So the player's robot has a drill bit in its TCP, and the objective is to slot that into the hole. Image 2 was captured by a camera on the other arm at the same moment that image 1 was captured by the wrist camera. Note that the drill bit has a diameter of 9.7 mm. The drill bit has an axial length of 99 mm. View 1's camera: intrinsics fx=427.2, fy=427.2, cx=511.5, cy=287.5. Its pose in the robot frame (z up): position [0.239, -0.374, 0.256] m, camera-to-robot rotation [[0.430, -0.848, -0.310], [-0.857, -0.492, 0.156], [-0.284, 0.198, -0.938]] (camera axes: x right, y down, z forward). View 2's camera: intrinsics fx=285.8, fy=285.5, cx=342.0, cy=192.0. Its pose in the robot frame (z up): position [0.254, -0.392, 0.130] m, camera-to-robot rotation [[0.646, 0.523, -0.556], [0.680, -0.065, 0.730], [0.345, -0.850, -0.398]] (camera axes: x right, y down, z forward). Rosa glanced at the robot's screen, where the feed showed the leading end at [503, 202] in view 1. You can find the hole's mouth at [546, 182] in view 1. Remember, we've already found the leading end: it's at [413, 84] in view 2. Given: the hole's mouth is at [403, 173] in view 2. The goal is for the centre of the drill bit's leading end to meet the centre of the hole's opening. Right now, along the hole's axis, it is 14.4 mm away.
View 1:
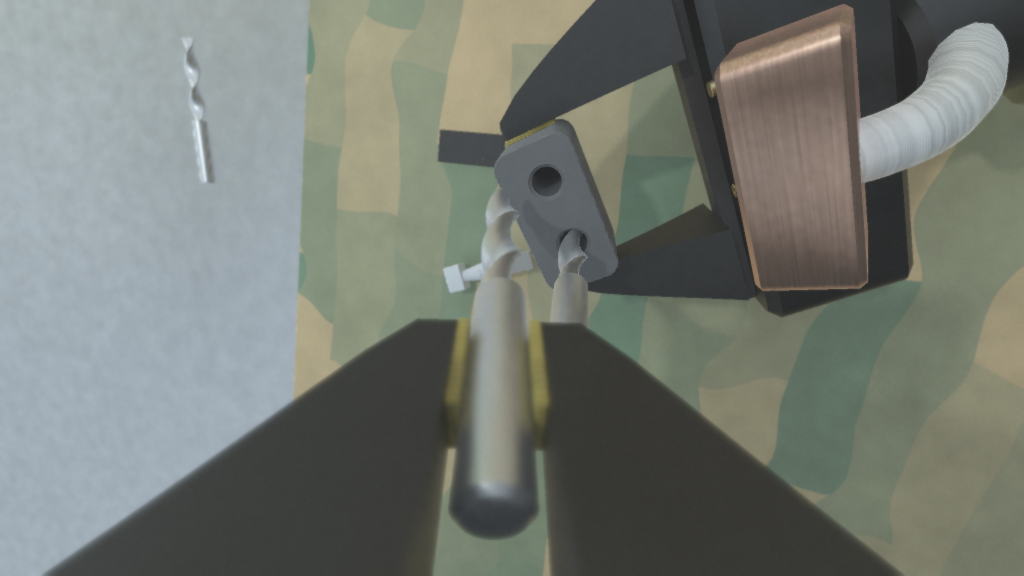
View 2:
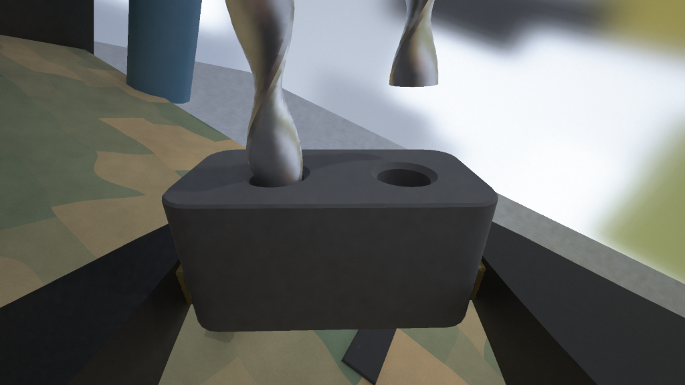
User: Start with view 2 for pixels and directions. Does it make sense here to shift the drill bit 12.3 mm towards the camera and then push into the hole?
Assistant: Not yet. Tilt the drill bit's back end 2° right and 9° away from the camera, pivoting on its leading end. Then make that move, and slide it straight in.
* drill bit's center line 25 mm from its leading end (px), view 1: [502, 235]
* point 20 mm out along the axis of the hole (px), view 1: [541, 202]
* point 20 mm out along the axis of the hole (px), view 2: [417, 53]
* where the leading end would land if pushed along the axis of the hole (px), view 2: [405, 153]
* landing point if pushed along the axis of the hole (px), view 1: [510, 188]
